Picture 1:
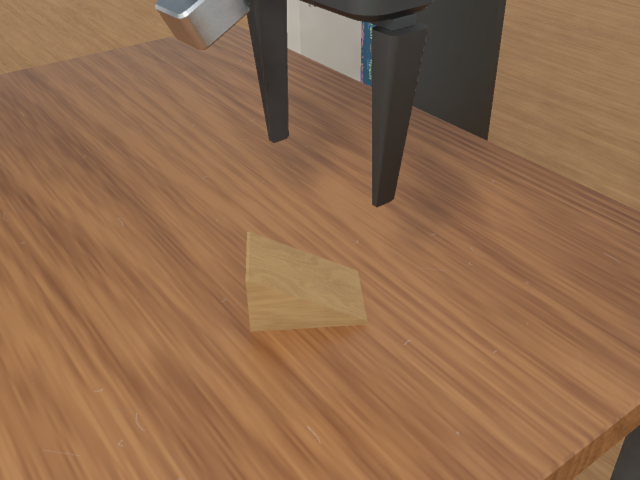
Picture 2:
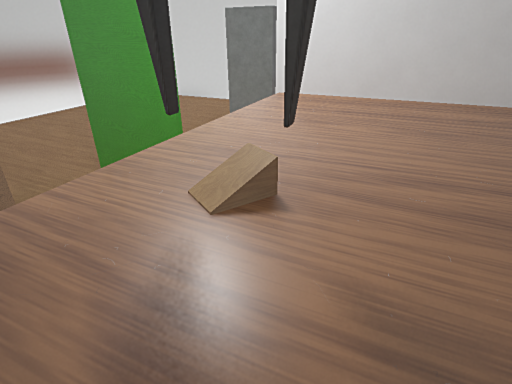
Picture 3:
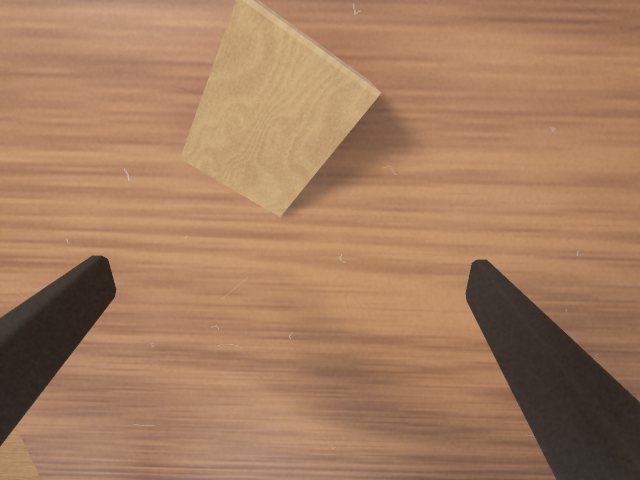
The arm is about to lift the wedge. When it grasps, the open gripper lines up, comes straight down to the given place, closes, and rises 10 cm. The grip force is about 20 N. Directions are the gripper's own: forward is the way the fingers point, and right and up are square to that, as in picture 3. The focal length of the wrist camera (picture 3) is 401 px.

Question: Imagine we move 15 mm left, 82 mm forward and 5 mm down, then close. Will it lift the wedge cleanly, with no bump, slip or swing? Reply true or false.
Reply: false

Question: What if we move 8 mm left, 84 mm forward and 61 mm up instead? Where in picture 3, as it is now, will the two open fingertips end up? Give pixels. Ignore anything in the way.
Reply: (155, 47) and (411, 48)

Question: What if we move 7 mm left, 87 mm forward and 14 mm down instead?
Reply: (186, 208) and (397, 210)

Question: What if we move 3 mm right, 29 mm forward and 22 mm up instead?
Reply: (146, 175) and (461, 177)

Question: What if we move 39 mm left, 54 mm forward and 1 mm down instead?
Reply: (83, 210) and (337, 212)

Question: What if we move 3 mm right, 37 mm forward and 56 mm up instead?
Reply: (135, 67) and (472, 69)

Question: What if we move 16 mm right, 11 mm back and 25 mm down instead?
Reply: (165, 361) and (517, 366)
